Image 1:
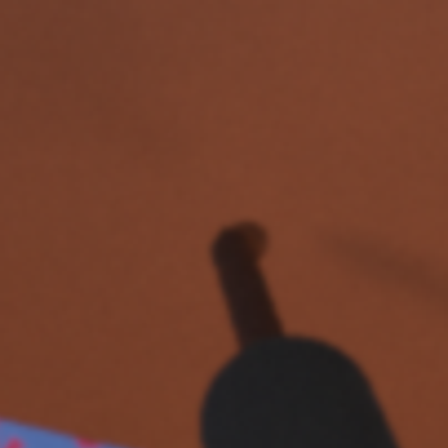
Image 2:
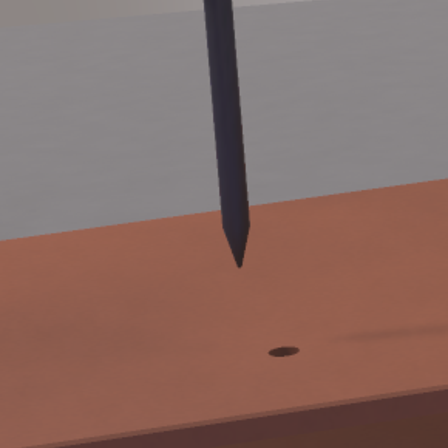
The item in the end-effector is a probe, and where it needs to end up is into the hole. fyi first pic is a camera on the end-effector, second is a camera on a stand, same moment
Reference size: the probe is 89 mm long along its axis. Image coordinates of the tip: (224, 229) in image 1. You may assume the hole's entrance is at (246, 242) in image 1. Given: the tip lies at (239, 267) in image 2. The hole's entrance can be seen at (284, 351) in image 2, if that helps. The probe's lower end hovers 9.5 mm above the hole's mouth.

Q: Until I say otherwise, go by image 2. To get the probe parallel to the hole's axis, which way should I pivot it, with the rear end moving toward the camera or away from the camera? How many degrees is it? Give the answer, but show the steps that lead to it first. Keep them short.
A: If it were straight, the probe would be seen about 75° from end-on
It's seen about 78° from end-on
Its rear end leans 78 - 75 = 3° away from the camera, so its tip points toward the camera
Answer: toward, 3°
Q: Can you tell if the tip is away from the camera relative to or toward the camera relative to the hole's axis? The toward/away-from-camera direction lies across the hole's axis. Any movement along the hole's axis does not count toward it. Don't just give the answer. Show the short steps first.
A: Image 2: tip at (239, 267), hole at (284, 351)
Image 1: tip at (224, 229), hole at (246, 242)
Let g be the gap along the axis, d the offset away from image 2's camera, and s the offset to the right in image 2
s ≈ -4.0 mm
In image 2 it looks 10.1 mm out along the axis: 0.95 g + 0.3 d = 10.1
In image 1 it looks -1.2 mm out along the axis: 0.37 g - 0.78 d + 0.51 s = -1.2
Solving: g = 9.5 mm, d = 3.4 mm
Answer: away
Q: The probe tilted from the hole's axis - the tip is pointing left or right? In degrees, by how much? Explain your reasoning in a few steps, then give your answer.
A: Tip at (239, 267)
20 mm back along its center line: (225, 93)
If it were straight, that would be at (220, 95)
The difference has a component of 4.6 px right
At about 8.94 px/mm, that's 4.6 / 8.94 = 0.5 mm
Its rear end leans asin(0.5 / 20) = 1° that way, so its tip points left
Answer: left, 1°
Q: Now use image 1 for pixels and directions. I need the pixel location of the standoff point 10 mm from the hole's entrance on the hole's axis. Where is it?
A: (256, 291)
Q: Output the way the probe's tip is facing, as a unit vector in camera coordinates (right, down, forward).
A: [-0.05, -0.08, 1.00]
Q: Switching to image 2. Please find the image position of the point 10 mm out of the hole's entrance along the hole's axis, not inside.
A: (275, 267)
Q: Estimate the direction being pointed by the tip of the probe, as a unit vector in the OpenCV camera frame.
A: [0.08, 0.97, 0.22]
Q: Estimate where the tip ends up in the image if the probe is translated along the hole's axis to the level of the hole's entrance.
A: (248, 346)
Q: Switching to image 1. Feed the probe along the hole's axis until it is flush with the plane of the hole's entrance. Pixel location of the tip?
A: (217, 186)
